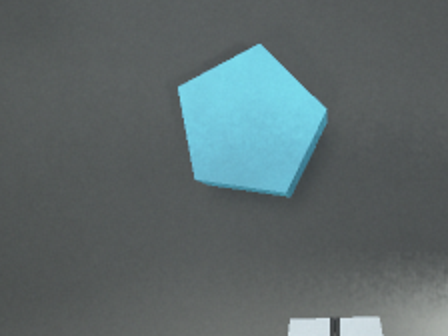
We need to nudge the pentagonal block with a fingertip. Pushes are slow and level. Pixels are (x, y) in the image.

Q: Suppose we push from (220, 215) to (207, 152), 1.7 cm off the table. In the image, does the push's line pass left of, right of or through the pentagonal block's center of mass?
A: Left of it

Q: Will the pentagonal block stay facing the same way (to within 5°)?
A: No
